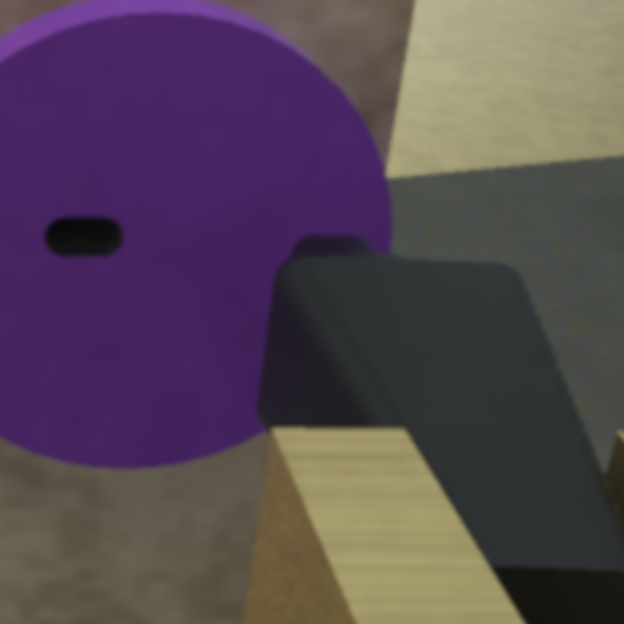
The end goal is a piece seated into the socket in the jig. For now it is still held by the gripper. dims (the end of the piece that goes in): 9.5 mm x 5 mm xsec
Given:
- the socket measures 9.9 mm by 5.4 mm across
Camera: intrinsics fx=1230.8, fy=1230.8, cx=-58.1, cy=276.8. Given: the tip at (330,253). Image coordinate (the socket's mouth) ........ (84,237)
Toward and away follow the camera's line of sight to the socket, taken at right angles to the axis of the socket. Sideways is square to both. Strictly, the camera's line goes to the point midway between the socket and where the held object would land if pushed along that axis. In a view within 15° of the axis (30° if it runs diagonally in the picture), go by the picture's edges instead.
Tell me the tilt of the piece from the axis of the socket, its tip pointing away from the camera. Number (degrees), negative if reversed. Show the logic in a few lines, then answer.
If it were straight, the piece would be seen about 29° from end-on
It's seen about 27° from end-on
Its tail end leans 29 - 27 = 2° nearer to the camera, so its tip points further from the camera
So: 2
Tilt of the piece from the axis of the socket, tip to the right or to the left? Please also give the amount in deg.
Right, 3 deg
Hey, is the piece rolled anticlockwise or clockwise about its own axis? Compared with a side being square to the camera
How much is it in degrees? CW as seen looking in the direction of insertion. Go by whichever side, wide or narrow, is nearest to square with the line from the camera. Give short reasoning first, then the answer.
Across its tip, its midline runs from (291,252) to (368,254)
Square to the camera, that would run from (295,272) to (364,235)
So it's rolled about 34° clockwise
So: Clockwise, 34 deg
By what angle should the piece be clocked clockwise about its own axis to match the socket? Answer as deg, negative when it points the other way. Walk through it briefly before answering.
Across its tip, its midline runs from (291,252) to (368,254)
Matched to the socket, that would run from (291,252) to (368,254)
So it's rolled about 0°
So: 0
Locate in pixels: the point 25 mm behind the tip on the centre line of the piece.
(387,352)
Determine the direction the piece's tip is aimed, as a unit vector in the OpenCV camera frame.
[0.06, -0.41, 0.91]
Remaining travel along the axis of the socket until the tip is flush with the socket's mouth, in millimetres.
7.0 mm
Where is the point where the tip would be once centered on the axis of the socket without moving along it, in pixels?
(90,260)
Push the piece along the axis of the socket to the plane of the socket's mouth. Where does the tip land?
(313,230)
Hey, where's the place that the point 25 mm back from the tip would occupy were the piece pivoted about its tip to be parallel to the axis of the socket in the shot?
(401,355)
